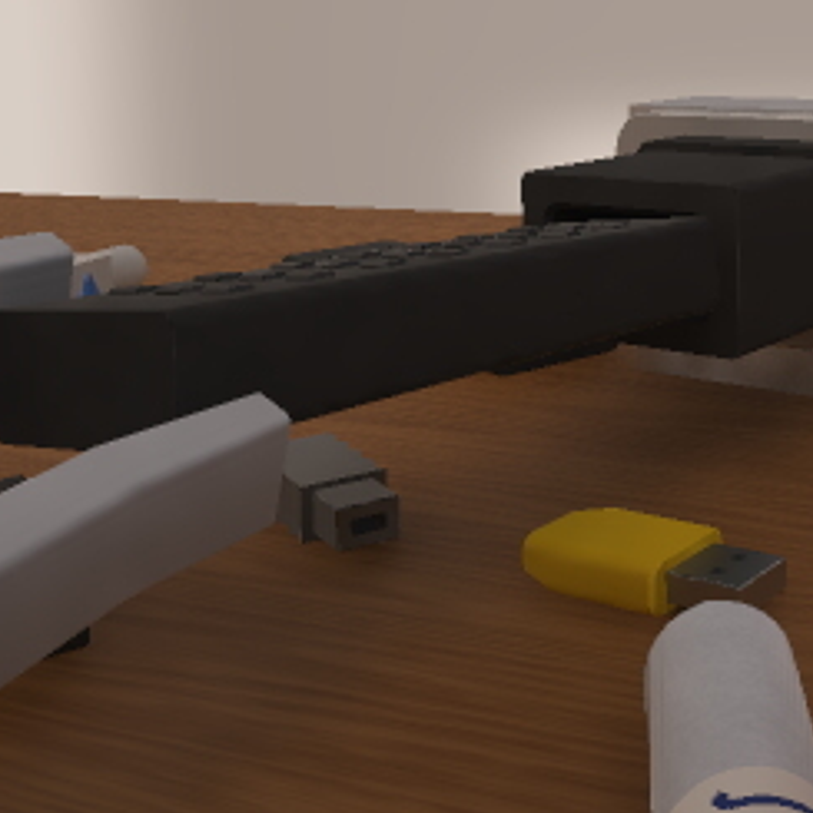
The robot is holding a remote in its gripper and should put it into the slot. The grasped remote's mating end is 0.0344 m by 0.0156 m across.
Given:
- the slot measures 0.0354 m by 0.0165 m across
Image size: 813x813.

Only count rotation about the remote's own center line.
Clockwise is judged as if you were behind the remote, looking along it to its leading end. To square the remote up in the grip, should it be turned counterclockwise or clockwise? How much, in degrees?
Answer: Clockwise, 26°
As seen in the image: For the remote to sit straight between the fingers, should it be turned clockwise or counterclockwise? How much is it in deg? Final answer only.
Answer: Clockwise, 26°
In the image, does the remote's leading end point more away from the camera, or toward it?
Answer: Away
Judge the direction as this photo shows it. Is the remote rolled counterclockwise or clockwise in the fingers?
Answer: Counterclockwise
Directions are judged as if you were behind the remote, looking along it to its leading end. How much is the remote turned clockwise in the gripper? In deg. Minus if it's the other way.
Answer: -26
